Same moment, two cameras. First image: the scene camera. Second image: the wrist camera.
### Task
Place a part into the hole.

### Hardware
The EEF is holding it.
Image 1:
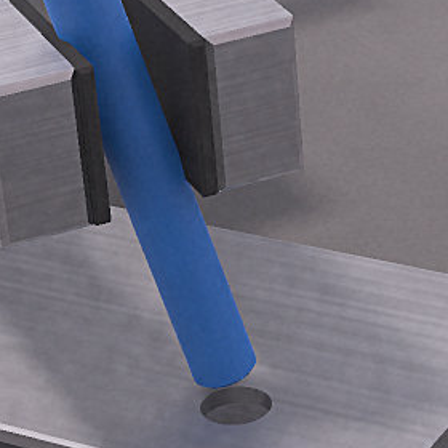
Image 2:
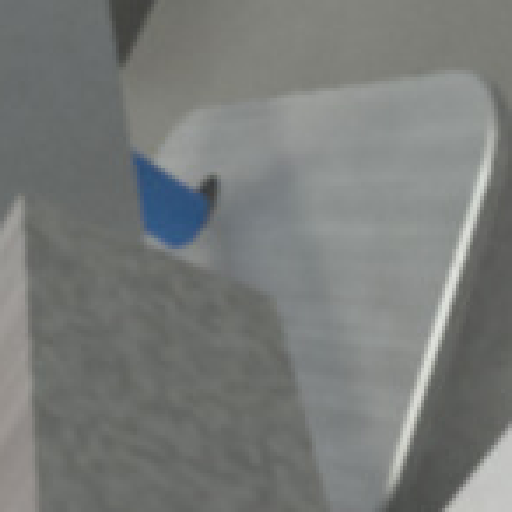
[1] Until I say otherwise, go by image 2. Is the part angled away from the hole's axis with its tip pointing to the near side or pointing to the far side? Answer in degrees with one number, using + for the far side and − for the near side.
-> 10
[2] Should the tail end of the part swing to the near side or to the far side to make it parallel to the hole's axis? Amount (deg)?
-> 10° to the far side
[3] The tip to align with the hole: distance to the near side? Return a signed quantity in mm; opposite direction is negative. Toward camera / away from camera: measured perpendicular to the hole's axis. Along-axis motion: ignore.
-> -3
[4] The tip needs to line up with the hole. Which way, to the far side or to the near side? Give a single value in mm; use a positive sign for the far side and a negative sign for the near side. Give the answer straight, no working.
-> 3
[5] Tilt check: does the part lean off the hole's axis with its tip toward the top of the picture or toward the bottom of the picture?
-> Down
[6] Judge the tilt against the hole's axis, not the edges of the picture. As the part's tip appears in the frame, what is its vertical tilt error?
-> Tip tilted down
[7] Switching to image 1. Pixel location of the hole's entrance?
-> (236, 405)
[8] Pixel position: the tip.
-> (226, 371)
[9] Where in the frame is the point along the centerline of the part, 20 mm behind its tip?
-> (159, 199)
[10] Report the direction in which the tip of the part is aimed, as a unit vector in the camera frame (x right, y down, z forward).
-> [0.30, 0.79, 0.53]
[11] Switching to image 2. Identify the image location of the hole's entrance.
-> (202, 205)
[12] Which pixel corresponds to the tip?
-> (189, 224)
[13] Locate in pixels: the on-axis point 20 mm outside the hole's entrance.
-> (36, 134)
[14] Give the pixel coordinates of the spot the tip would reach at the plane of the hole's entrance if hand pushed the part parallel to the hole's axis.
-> (203, 230)
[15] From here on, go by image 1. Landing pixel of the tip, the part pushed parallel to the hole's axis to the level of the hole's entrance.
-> (227, 386)
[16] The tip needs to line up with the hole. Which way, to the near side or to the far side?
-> Near side
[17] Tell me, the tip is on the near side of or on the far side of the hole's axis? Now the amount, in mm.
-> 4 mm to the far side
